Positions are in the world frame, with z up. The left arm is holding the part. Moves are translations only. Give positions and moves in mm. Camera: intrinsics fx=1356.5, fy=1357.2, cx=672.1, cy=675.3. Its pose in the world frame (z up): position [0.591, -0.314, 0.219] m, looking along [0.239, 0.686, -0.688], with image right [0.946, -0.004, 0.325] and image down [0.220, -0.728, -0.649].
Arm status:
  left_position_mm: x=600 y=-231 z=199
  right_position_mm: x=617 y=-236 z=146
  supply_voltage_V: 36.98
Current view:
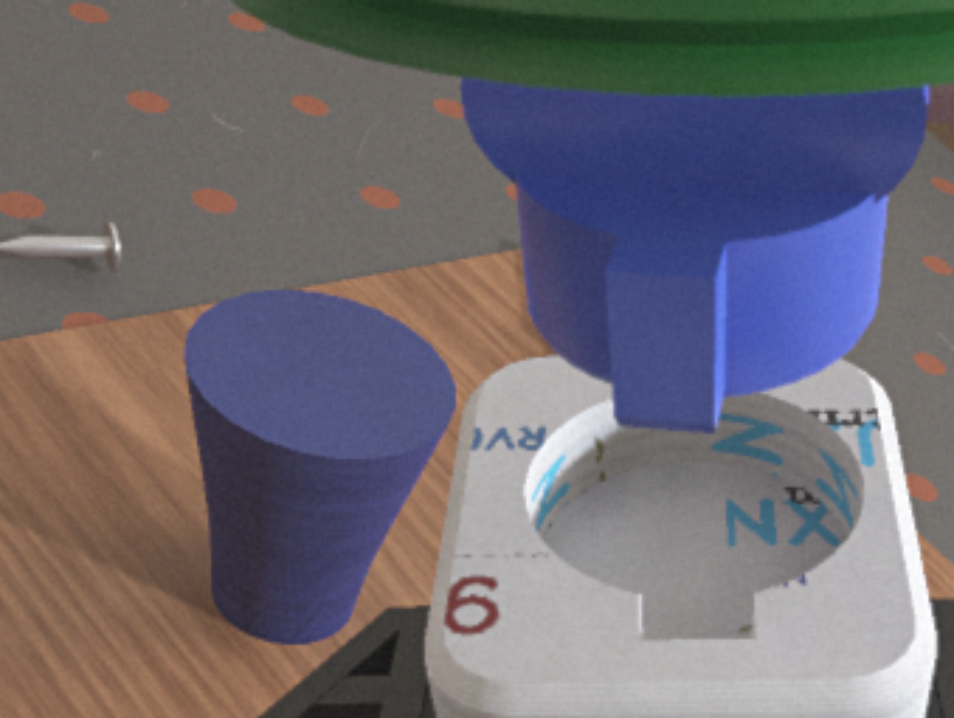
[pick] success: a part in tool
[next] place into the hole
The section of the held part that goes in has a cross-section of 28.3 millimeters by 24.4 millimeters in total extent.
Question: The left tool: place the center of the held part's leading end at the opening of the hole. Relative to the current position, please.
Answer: x=4 y=-2 z=-13
